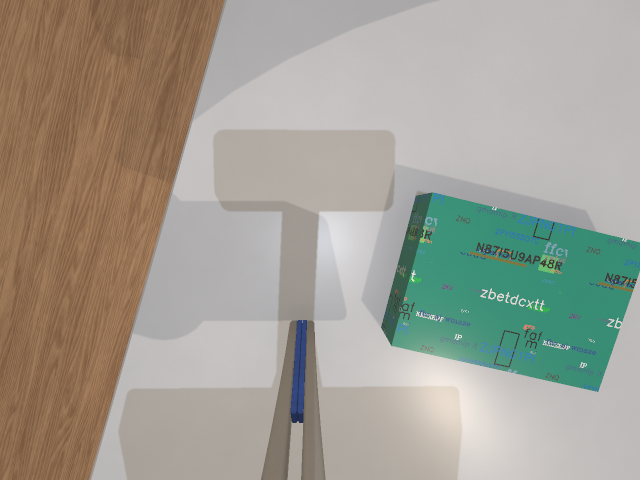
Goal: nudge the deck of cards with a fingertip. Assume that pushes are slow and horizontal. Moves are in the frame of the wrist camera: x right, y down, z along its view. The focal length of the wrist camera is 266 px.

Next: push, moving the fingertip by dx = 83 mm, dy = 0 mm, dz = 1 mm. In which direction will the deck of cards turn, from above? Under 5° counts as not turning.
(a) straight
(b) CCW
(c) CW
b

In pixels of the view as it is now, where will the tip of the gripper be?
[475, 323]
